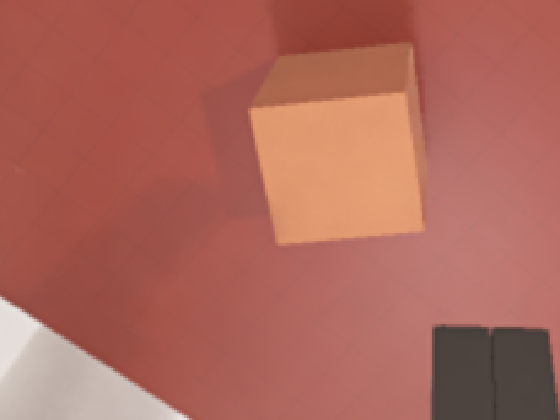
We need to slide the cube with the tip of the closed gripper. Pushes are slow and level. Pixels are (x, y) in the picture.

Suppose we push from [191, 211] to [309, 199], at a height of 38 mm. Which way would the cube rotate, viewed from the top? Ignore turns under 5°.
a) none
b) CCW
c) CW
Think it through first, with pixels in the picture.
In the picture, it goes mostly right.
The center of mass is at [347, 138]. Projected to the push's height, it's at [342, 157].
The push's line passes below the center of mass.
Pushing right, below the center of mass, turns it counterclockwise.
Answer: b
